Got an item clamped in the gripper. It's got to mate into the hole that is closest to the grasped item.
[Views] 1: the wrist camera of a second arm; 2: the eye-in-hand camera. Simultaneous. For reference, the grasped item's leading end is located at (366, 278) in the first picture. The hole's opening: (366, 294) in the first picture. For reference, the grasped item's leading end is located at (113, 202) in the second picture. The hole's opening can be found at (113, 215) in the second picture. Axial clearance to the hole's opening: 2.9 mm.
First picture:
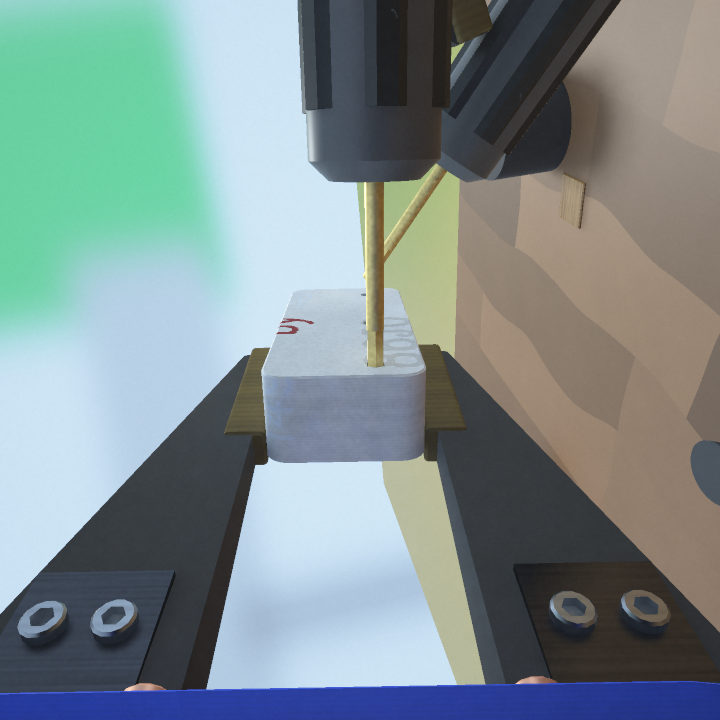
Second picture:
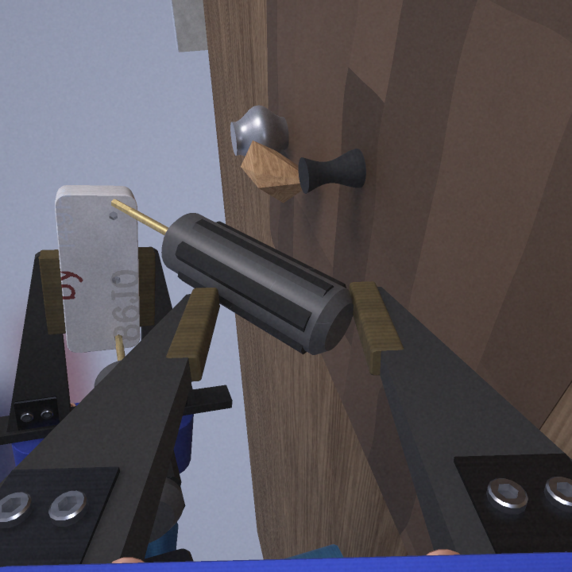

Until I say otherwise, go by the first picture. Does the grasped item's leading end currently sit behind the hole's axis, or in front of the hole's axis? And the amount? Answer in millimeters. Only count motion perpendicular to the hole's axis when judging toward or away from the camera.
Behind, 5.8 mm
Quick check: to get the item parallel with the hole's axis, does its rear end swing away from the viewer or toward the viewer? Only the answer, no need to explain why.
Away
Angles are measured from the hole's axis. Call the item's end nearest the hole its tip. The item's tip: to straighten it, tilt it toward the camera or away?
Toward, by 9°.
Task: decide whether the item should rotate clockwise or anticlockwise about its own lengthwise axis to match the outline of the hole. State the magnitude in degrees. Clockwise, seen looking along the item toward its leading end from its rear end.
Unclear from this view: somewhere between 29° clockwise and 1° anticlockwise. I'd look again from closer, or from another side.
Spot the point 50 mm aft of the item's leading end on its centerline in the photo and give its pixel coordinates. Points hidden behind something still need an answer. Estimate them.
(484, 105)
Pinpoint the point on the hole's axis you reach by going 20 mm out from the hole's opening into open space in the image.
(365, 215)
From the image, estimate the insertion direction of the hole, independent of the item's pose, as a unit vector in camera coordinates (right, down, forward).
[0.02, 0.95, 0.33]
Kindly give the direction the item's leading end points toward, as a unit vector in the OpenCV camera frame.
[-0.53, 0.74, 0.41]
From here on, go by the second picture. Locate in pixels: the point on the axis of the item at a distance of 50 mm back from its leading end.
(213, 257)
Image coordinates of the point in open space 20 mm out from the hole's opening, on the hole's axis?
(117, 231)
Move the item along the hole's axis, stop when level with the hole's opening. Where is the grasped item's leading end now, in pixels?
(113, 200)
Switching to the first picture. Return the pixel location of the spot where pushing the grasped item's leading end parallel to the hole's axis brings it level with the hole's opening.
(366, 289)
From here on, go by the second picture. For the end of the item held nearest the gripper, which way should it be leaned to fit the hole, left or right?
left
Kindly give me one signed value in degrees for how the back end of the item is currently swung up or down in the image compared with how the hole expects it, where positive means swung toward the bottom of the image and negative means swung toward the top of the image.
+12°
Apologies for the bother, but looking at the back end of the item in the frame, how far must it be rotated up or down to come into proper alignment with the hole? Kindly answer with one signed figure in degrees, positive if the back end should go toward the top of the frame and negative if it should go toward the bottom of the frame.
+12°
